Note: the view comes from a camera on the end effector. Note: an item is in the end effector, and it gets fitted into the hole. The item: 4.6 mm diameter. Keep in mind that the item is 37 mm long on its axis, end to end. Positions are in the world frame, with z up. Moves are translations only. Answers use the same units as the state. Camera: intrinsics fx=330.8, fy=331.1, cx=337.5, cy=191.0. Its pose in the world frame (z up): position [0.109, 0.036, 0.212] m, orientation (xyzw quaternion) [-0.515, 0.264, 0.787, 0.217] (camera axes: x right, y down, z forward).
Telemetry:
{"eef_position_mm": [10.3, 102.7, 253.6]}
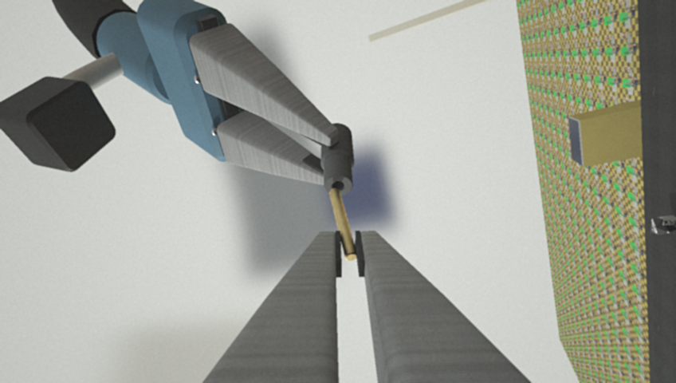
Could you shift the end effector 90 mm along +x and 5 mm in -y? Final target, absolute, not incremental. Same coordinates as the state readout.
[100.3, 97.7, 253.6]
